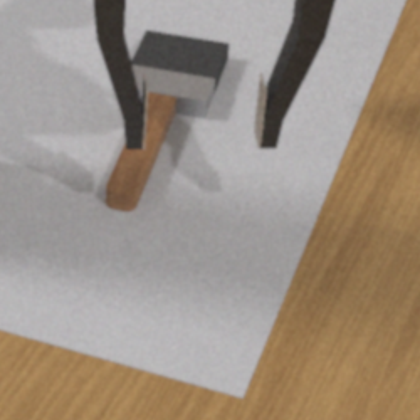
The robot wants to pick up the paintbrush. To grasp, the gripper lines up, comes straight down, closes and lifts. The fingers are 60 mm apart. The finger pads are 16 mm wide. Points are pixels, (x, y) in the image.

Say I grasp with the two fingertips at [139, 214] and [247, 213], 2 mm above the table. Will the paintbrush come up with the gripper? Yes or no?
No
